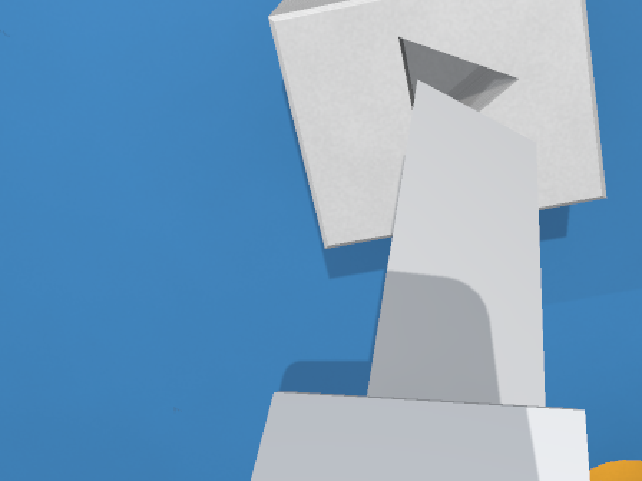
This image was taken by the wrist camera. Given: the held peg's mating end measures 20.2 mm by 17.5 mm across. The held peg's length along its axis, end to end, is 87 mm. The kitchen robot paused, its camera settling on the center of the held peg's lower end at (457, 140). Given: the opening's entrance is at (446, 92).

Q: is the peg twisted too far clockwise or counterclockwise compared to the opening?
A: clockwise

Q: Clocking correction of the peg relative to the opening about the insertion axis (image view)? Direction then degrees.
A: CCW 10.3 deg

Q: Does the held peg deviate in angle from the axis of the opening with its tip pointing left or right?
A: Right

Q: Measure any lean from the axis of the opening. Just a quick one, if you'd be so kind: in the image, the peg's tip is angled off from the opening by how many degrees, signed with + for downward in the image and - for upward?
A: -17.9°

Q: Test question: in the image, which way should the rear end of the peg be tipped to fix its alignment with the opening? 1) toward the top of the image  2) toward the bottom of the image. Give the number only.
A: 1
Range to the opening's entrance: 16.2 cm
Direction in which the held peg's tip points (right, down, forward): [0.10, -0.65, 0.75]
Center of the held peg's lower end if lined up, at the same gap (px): (456, 137)
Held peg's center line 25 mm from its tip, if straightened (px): (470, 195)
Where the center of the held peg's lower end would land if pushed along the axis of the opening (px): (446, 95)
